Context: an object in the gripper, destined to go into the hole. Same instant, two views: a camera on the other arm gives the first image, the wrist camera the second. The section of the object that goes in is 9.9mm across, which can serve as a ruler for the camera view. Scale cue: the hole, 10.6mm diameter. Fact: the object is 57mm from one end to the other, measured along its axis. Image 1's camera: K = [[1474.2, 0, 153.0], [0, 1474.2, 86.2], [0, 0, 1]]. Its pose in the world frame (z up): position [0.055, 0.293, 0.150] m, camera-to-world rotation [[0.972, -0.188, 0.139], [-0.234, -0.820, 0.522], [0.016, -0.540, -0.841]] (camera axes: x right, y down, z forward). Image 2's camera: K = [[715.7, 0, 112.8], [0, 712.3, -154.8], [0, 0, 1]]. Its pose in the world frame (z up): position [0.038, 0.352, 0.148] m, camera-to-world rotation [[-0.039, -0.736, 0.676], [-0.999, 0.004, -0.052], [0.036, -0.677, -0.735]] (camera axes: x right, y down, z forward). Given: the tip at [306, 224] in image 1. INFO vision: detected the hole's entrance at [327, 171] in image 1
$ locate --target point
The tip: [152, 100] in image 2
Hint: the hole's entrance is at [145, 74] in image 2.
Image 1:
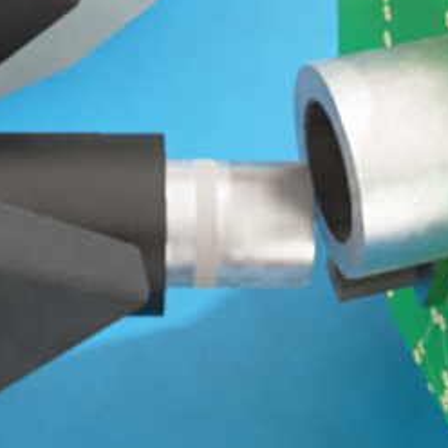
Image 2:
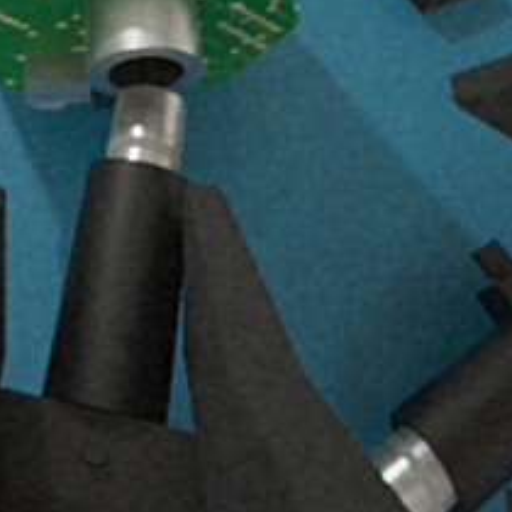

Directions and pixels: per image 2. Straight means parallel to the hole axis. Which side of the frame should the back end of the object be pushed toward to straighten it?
Right
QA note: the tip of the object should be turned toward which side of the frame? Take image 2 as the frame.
Left
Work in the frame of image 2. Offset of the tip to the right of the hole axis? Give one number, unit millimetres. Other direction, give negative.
+1
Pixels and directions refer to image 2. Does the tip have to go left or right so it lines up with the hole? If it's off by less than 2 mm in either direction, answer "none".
none
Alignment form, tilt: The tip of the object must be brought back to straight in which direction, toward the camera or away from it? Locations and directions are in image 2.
The tip must be brought back 2° toward the camera.
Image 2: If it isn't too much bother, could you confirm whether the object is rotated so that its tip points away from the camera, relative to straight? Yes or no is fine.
Yes
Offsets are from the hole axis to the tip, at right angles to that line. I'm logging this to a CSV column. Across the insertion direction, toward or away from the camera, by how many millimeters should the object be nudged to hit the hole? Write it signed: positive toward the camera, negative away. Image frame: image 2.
6
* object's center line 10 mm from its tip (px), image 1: [177, 224]
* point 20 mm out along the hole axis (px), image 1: [65, 227]
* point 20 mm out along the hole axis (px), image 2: [159, 232]
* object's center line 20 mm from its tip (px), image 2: [128, 253]
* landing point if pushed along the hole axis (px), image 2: [151, 91]
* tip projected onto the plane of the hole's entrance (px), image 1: [323, 220]
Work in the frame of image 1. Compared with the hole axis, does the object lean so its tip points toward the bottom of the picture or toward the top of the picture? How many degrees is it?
12° down
